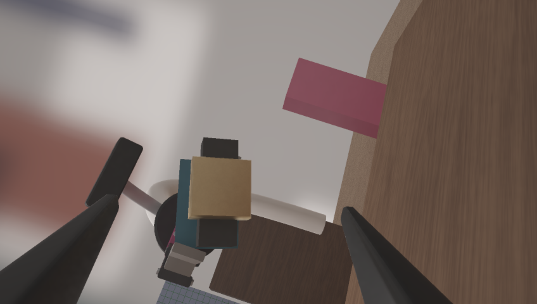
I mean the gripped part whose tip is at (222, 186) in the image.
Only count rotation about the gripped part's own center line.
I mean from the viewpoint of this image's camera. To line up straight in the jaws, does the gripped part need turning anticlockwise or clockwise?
clockwise
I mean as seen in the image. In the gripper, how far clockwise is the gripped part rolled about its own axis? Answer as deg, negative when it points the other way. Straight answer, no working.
-19
